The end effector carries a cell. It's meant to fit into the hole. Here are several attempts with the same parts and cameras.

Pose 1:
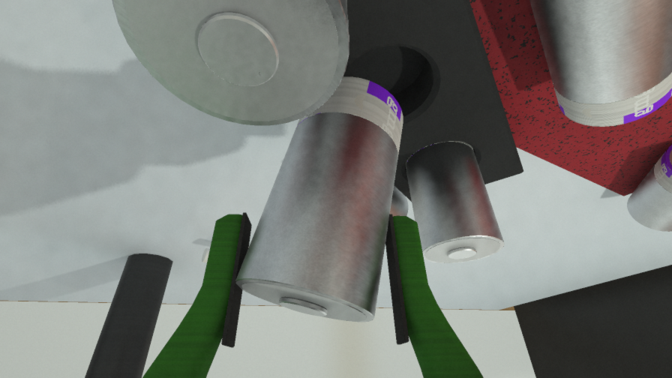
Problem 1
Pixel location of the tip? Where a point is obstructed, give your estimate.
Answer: (353, 117)

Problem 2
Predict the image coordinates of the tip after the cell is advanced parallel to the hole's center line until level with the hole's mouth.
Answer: (351, 91)

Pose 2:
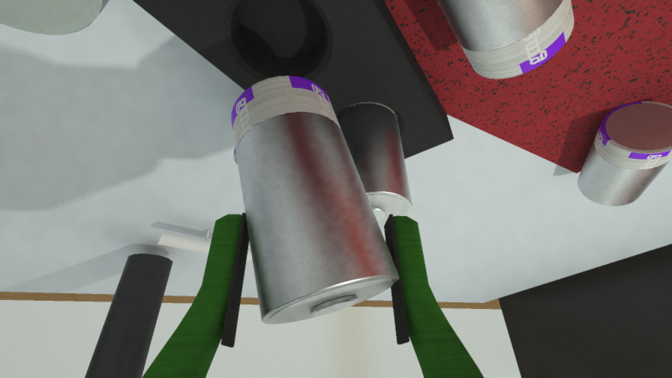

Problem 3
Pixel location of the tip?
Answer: (283, 117)

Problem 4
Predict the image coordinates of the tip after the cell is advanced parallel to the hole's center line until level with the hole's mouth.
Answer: (288, 66)

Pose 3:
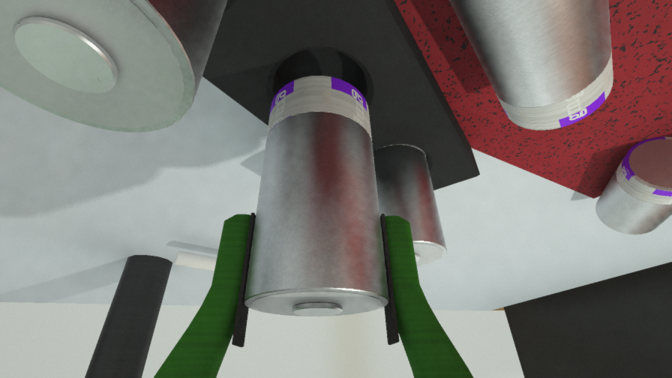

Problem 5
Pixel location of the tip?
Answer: (320, 116)

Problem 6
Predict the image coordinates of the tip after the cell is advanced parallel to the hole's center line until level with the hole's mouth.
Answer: (320, 95)

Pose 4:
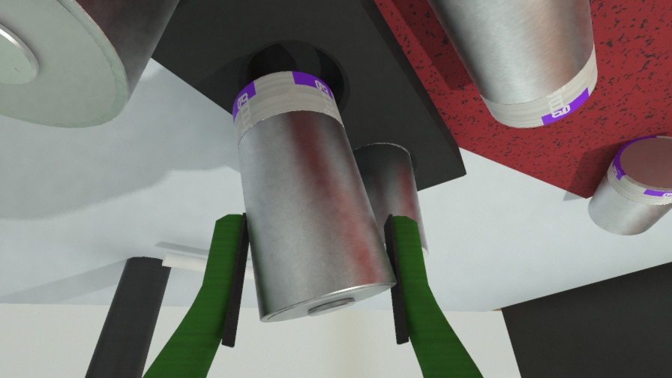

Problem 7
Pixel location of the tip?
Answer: (285, 111)

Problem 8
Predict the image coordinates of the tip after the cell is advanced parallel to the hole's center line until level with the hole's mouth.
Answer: (287, 92)
